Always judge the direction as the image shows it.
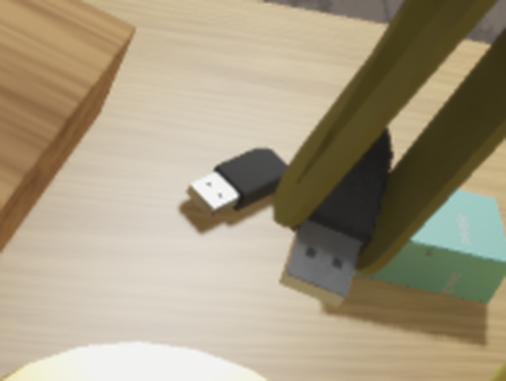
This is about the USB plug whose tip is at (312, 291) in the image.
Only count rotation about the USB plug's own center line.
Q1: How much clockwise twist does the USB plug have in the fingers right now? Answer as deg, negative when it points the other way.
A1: -14.5
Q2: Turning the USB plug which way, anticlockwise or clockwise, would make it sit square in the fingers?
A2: Clockwise
